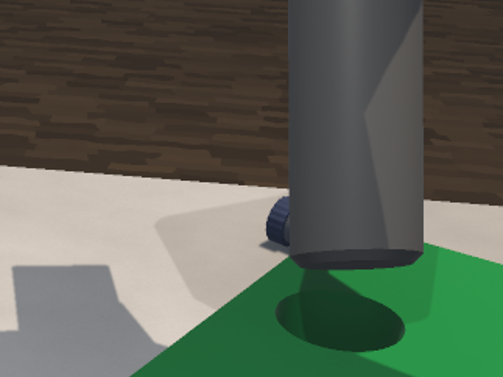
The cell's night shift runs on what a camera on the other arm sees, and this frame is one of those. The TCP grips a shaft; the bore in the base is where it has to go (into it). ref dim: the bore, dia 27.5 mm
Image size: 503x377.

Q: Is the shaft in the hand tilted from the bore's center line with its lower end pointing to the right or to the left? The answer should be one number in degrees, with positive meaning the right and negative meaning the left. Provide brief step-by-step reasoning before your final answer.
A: Lower end at (355, 265)
50 mm back along its center line: (354, 24)
If it were straight, that would be at (404, 19)
The difference has a component of 50.4 px to the left
At about 5.24 px/mm, that's 50.4 / 5.24 = 9.6 mm
Its top leans asin(9.6 / 50) = 11° that way, so its lower end points to the right
Answer: 11

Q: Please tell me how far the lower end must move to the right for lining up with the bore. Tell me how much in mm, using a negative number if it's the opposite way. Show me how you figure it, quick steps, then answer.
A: Lower end at (355, 265), bore at (339, 319)
Gap along the axis ≈ 12.8 mm
Pushed straight in, it lands at (344, 319)
Its miss has a component of 5.3 px to the right
Scale that way ≈ 4.79 px/mm
Offset = 5.3 / 4.79 = 1.1 mm
Answer: -1.1

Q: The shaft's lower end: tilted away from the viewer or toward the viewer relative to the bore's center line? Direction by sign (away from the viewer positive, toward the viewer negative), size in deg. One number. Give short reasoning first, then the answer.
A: If it were straight, the shaft would be seen about 66° from end-on
It's seen about 95° from end-on
Its top leans 95 - 66 = 29° away from the viewer, so its lower end points toward the viewer
Answer: -29
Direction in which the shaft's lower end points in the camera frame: [0.01, 1.00, 0.01]
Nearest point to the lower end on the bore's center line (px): (350, 265)
